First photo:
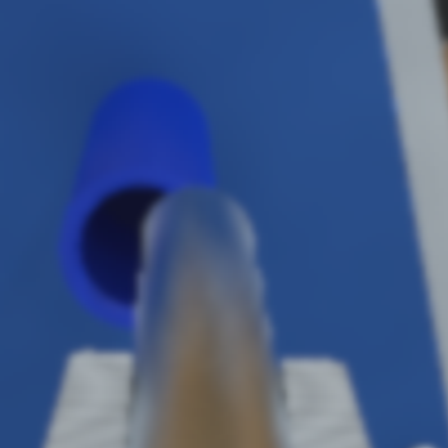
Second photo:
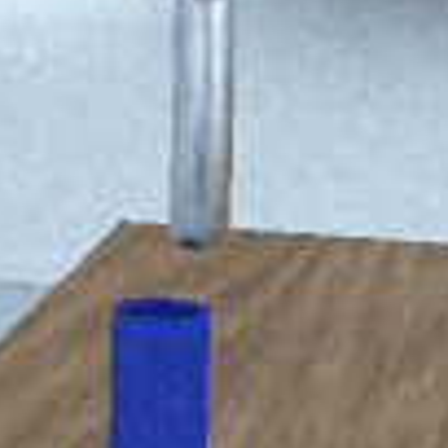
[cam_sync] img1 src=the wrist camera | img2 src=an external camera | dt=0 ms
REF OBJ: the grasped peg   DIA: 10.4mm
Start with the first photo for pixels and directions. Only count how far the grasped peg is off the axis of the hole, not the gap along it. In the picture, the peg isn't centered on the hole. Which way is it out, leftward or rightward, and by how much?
Rightward, 5.8 mm
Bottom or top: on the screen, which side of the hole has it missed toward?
top
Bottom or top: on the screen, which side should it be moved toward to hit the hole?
bottom
